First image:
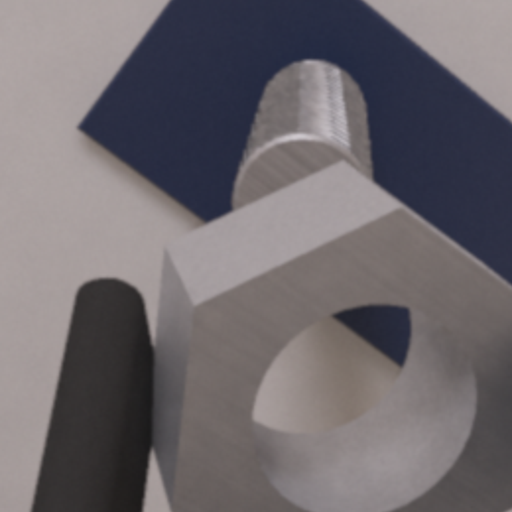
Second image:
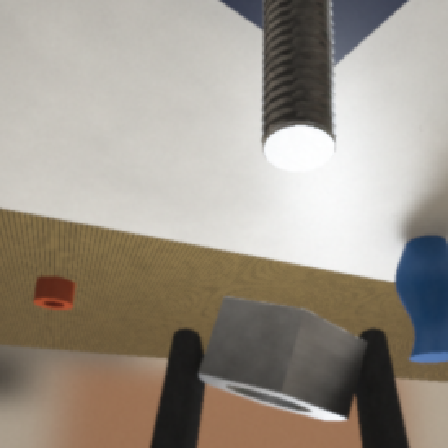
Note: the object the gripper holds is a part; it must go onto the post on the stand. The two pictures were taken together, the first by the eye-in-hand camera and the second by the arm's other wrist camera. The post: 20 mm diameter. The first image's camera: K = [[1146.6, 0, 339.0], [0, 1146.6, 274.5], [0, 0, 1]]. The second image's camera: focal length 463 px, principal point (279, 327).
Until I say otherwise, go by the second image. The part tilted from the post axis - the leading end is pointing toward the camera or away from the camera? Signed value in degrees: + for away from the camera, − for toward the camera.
-0.3

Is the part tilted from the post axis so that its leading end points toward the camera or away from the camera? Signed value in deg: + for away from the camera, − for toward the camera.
-0.3

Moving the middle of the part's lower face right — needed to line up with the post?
yes

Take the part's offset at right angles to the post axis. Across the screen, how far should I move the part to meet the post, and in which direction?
2.7 mm to the right

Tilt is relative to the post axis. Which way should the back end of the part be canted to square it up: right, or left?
It should be canted right.

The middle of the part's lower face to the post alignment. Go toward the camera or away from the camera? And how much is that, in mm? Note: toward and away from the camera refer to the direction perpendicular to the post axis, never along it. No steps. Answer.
0.2 mm away

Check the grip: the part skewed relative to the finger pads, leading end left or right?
right
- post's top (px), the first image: (303, 203)
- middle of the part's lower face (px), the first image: (315, 341)
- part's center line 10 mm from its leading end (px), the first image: (344, 381)
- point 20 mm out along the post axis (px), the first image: (298, 250)
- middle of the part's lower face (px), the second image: (289, 328)
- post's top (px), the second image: (299, 150)
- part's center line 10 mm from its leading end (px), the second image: (277, 369)
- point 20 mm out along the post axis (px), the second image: (300, 220)
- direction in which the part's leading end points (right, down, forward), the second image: [0.28, -0.93, 0.24]
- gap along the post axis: 47.6 mm
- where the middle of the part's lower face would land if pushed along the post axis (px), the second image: (288, 150)
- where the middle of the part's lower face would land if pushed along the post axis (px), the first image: (322, 203)

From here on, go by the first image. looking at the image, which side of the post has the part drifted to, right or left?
right
